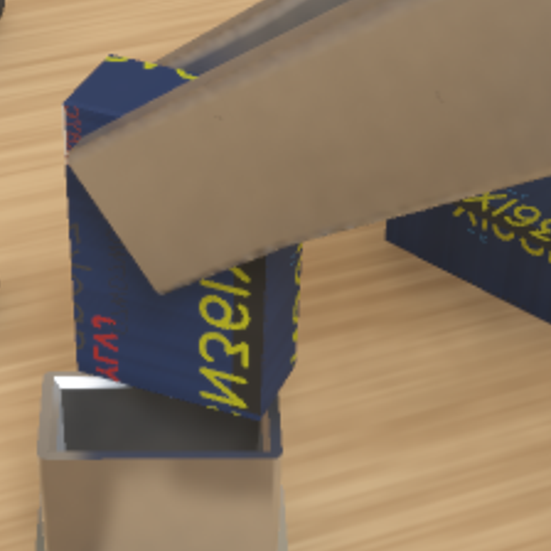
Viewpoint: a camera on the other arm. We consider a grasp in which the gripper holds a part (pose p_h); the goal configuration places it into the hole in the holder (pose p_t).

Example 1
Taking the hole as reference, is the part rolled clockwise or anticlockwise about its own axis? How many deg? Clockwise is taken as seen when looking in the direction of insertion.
clockwise, 24°
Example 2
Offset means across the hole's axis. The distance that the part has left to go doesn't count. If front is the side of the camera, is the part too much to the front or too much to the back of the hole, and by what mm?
Too much to the back, 7.2 mm.
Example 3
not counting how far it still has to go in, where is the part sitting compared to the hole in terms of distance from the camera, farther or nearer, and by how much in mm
farther, 7.2 mm
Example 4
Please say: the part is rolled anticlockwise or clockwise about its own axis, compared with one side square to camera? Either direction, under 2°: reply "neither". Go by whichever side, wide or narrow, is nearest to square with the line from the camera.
clockwise
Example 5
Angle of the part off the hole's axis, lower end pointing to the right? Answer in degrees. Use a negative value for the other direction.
0
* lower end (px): (187, 370)
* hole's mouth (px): (160, 413)
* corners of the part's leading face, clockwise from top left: (120, 323), (291, 368), (258, 421), (81, 372)
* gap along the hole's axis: 2.9 mm
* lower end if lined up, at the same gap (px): (159, 398)
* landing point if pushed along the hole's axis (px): (187, 385)
